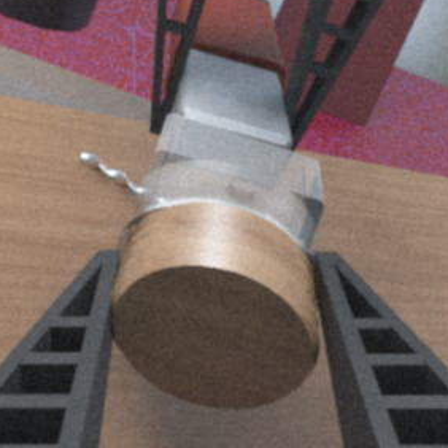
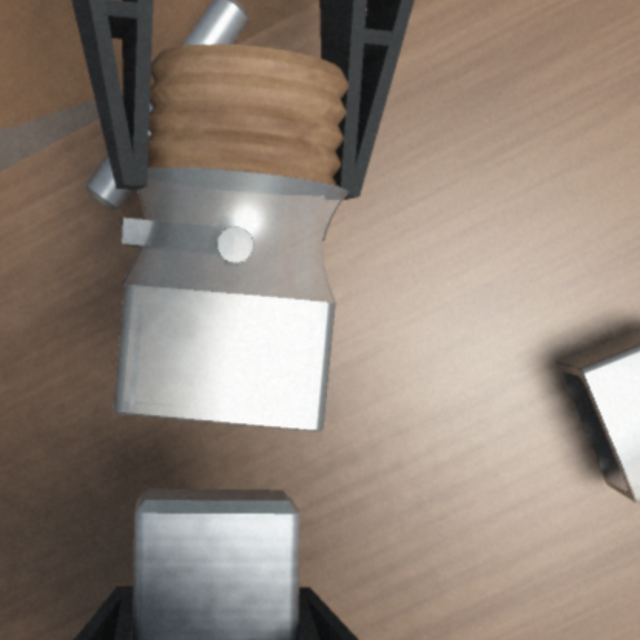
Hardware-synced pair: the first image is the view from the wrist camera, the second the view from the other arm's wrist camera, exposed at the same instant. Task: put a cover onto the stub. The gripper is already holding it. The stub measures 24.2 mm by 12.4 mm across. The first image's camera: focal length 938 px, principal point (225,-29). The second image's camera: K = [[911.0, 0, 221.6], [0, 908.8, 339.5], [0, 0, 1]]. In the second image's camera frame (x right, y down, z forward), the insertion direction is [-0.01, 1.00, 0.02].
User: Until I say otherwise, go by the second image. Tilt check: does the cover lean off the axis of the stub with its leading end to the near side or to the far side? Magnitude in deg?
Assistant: 1 degree to the far side
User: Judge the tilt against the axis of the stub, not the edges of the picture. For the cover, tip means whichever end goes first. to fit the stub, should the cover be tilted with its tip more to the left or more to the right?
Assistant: right
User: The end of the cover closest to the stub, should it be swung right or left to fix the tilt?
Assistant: It should be swung right.
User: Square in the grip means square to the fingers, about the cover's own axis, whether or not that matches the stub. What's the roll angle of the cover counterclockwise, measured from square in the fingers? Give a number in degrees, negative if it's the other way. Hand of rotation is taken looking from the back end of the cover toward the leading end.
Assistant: -17
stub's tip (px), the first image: (228,152)
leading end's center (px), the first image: (229,178)
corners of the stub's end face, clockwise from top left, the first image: (184,117), (285,145), (271,186), (171,159)
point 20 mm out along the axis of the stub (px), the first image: (230,198)
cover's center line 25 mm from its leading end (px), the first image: (222,241)
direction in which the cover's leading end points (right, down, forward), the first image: [0.05, -0.19, 0.98]
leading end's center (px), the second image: (217,415)
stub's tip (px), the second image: (216,494)
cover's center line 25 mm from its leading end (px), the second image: (233,249)
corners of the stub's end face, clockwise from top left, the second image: (148,488), (282,489), (289,501), (145,500)
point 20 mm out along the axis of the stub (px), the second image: (218,362)
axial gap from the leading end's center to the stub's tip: 12 mm
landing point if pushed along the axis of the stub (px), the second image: (216,494)
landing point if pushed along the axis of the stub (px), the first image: (228,152)
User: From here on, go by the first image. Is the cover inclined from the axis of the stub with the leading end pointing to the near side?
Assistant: no
